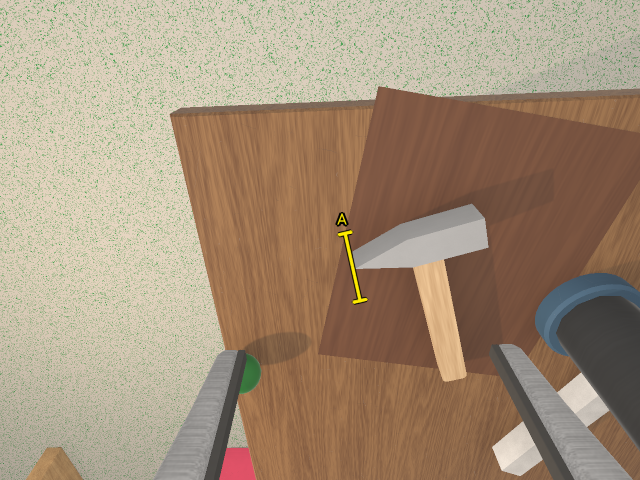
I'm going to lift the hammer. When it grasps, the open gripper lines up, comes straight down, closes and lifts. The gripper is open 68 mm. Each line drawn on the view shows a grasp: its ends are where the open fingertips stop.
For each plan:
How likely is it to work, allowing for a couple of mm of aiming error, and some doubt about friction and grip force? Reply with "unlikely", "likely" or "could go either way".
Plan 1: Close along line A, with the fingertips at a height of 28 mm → unlikely
